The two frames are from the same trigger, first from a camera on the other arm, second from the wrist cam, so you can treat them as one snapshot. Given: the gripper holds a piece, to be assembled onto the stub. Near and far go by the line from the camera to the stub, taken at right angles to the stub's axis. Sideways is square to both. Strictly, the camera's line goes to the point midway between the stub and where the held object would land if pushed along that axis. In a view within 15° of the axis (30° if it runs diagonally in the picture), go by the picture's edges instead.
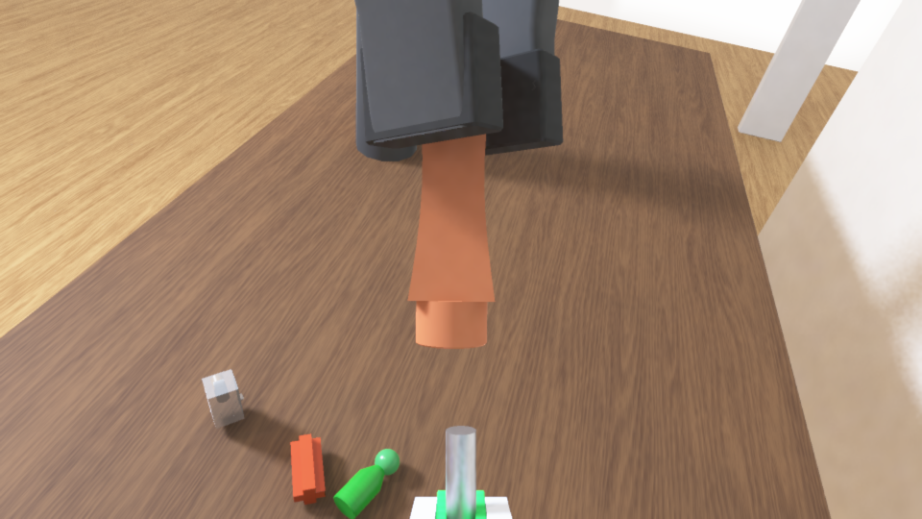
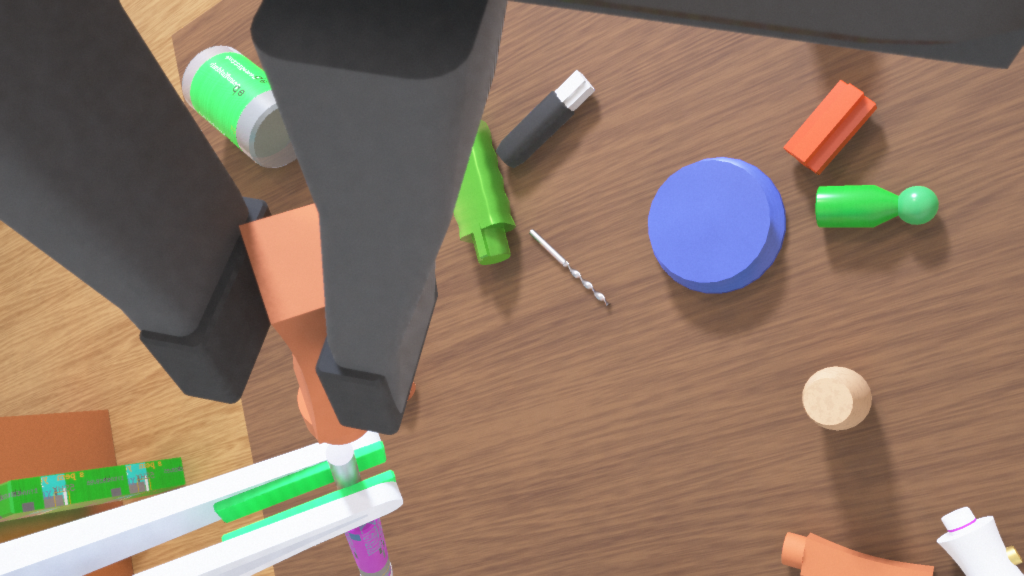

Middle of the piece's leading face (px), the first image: [451, 343]
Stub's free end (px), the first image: [460, 430]
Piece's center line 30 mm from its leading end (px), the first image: [453, 182]
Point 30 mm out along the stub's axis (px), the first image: [460, 265]
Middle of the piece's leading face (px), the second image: [340, 411]
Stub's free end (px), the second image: [339, 452]
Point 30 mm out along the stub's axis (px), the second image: [321, 393]
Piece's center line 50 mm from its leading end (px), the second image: [301, 278]
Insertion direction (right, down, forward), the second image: [-0.08, 0.51, 0.86]
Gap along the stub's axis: 15.5 mm
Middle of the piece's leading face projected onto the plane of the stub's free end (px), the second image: [348, 439]
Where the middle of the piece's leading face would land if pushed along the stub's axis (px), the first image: [451, 426]
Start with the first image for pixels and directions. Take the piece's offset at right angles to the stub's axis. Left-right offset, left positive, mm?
1.8 mm
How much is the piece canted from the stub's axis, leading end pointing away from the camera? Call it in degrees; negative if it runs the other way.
1
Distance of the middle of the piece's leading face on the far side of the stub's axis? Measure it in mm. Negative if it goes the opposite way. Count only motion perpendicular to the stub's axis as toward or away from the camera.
2.4
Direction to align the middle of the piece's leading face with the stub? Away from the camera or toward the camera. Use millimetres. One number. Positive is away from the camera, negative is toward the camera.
-2.4
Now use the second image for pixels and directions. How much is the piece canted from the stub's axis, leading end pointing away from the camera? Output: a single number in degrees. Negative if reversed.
1
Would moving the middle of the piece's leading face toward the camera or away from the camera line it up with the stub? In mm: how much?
Toward, 1.9 mm
